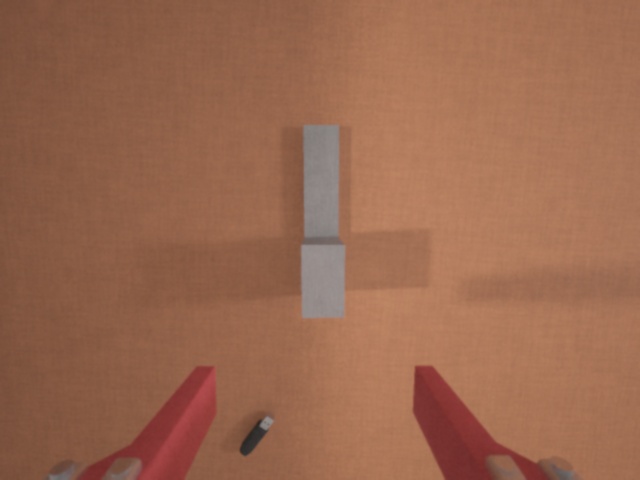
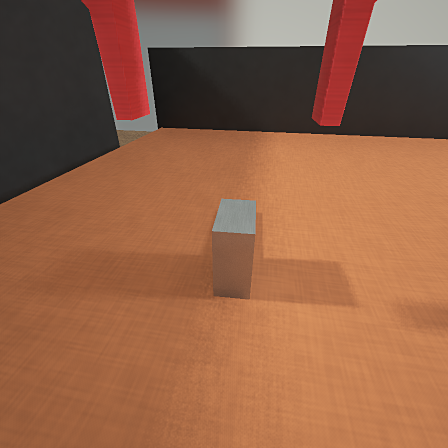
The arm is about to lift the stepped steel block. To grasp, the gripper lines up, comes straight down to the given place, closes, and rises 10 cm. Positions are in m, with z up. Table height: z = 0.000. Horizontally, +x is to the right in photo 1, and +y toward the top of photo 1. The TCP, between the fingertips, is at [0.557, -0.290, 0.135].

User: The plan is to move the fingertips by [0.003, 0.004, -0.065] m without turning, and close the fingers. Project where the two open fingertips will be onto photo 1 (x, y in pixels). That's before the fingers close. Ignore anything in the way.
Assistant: [254, 323] and [384, 323]

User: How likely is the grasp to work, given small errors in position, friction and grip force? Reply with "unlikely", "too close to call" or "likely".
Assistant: unlikely

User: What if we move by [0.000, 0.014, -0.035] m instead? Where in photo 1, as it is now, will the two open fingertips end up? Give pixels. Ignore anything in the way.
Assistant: [236, 326] and [393, 326]

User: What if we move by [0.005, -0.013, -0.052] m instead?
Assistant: [253, 356] and [391, 356]

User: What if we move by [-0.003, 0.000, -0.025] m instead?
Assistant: [227, 360] and [391, 359]

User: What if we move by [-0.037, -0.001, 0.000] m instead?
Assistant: [132, 393] and [331, 392]
